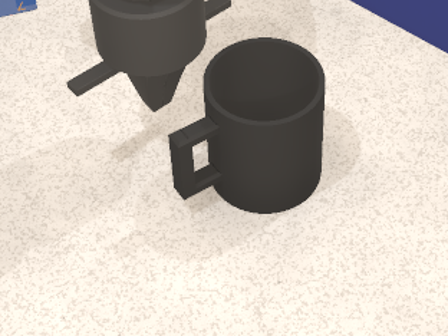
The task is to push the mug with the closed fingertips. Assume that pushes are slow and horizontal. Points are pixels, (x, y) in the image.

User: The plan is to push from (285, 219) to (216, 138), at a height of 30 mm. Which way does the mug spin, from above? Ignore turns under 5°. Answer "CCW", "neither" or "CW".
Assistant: CW
